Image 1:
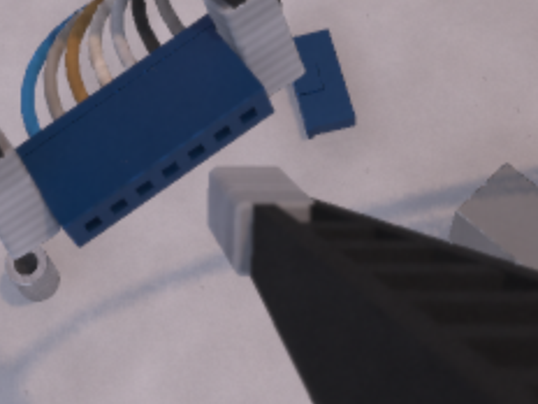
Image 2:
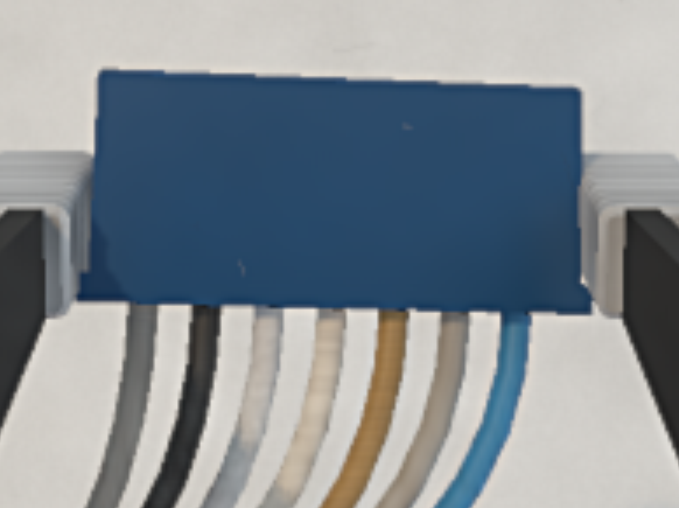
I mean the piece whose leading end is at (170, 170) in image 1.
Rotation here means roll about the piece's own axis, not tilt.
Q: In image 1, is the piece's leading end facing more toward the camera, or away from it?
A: Toward

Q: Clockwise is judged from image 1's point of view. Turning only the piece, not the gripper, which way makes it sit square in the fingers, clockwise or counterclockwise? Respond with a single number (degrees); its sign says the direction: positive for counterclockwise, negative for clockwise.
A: -6

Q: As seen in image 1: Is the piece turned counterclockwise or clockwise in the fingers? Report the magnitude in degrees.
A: Counterclockwise, 6 degrees

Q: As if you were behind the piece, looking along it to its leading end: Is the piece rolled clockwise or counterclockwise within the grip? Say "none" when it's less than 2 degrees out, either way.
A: Clockwise

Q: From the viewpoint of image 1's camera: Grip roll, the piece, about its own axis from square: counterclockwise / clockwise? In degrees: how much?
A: Counterclockwise, 6 degrees
